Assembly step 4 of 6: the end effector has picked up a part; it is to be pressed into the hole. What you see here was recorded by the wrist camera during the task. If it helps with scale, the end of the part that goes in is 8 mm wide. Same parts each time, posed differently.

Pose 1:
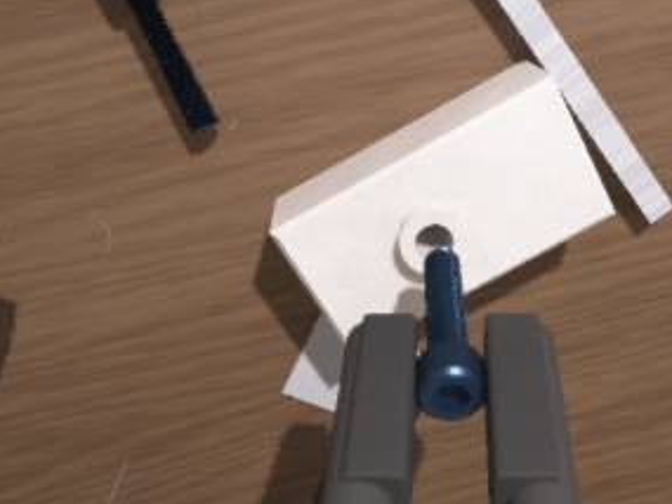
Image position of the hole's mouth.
(434, 242)

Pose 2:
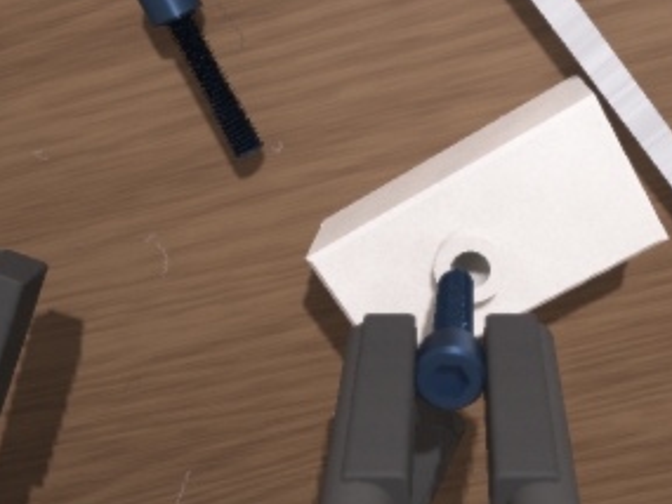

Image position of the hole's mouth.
(470, 270)

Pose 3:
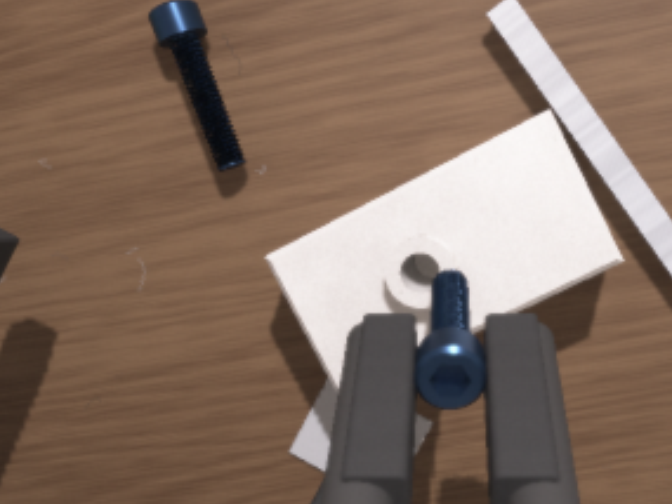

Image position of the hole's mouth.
(420, 272)

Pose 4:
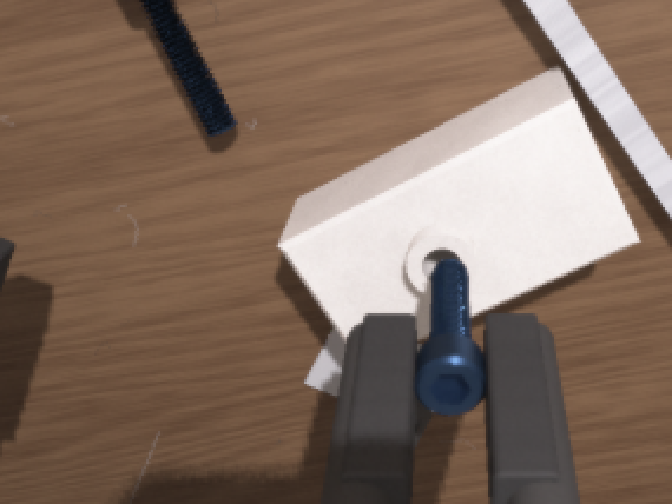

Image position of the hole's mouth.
(441, 266)

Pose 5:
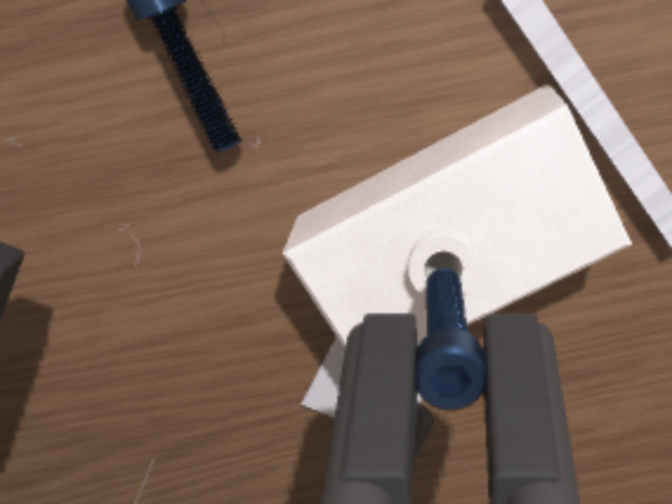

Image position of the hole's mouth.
(443, 269)

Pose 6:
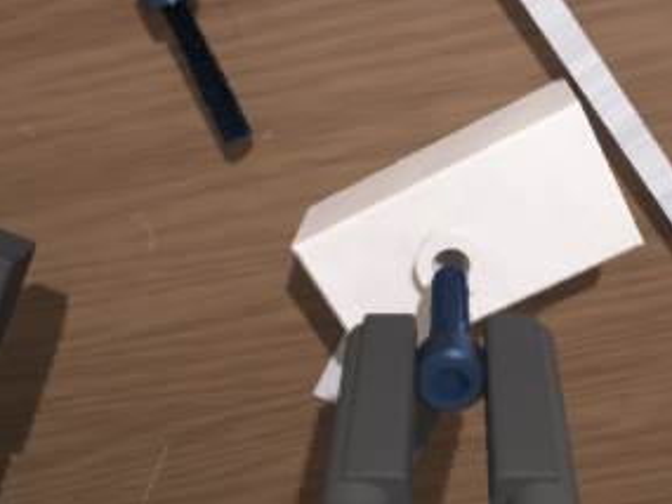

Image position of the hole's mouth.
(451, 266)

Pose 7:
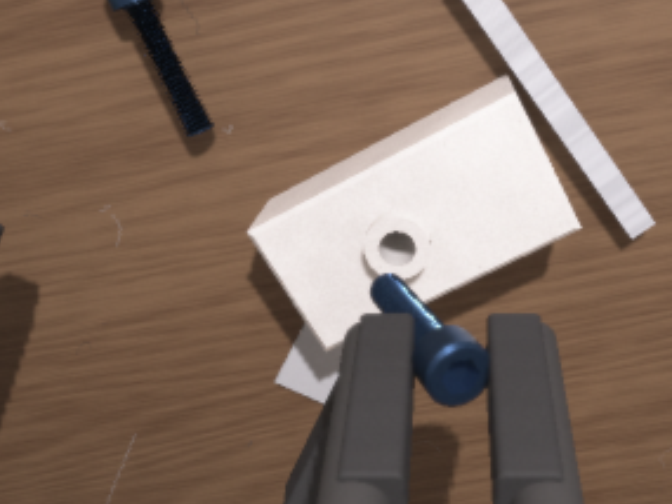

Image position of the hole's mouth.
(397, 248)

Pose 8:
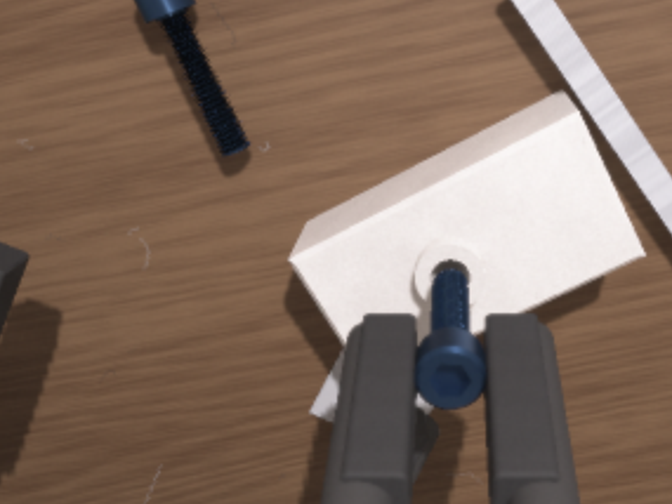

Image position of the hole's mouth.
(450, 278)
